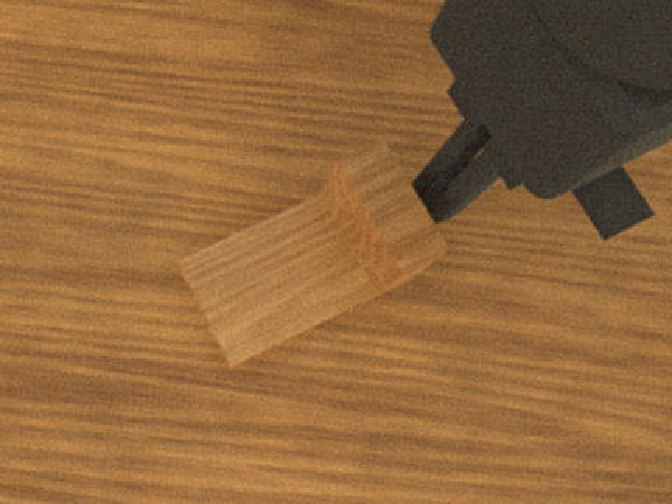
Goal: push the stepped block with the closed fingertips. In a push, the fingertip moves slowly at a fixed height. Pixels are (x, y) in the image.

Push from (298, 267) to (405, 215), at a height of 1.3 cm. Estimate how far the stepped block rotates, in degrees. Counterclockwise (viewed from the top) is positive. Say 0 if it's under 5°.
0

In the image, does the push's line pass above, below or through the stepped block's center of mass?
Through it

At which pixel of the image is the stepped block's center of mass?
(332, 248)

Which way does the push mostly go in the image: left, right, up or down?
right
